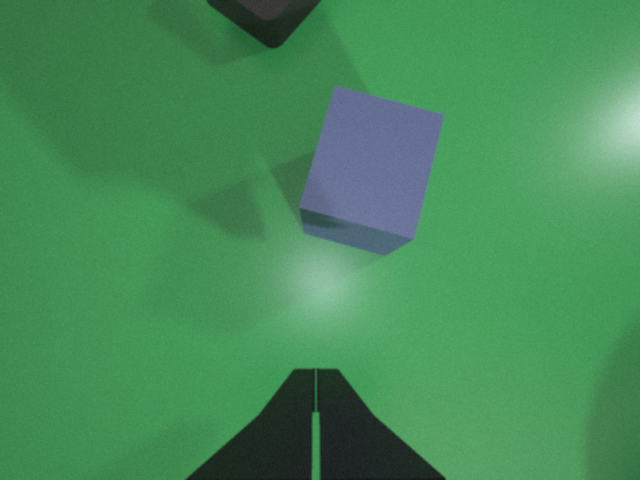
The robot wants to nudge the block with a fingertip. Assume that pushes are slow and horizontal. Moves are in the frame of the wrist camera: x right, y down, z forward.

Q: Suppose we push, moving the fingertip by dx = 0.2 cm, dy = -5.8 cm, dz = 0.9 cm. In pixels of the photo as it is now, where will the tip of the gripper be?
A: (321, 201)

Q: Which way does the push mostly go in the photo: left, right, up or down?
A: up

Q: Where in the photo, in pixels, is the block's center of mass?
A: (363, 182)

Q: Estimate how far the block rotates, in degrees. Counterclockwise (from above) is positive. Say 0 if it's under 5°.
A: -10

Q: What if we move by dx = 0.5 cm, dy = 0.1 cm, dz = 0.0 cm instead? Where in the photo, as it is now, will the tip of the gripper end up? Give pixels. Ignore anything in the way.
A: (332, 375)

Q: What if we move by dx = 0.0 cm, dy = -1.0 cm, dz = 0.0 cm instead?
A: (316, 343)
